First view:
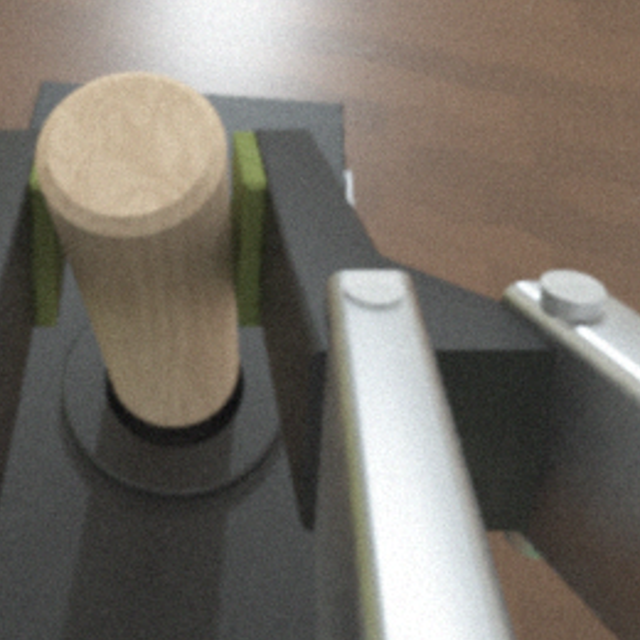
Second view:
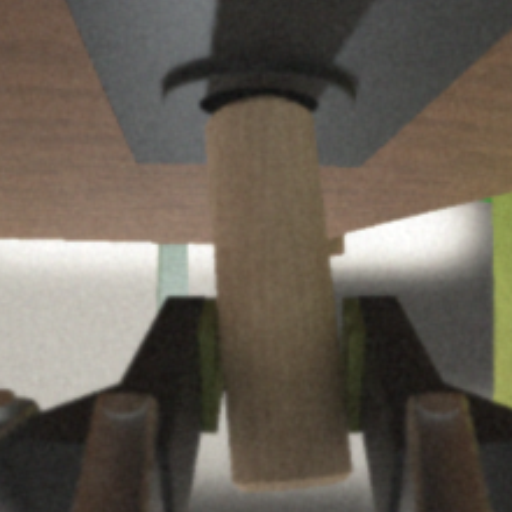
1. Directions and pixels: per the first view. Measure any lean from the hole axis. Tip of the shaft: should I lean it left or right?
Left.
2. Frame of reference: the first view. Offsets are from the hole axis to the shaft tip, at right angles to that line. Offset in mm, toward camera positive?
-2 mm
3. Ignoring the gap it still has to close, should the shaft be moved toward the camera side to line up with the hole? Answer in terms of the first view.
Yes
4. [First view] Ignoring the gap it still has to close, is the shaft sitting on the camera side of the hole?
No
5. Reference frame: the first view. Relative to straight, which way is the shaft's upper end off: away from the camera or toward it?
Its upper end is off toward the camera.
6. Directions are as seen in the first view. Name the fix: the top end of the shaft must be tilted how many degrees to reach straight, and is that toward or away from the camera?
11 degrees away from the camera
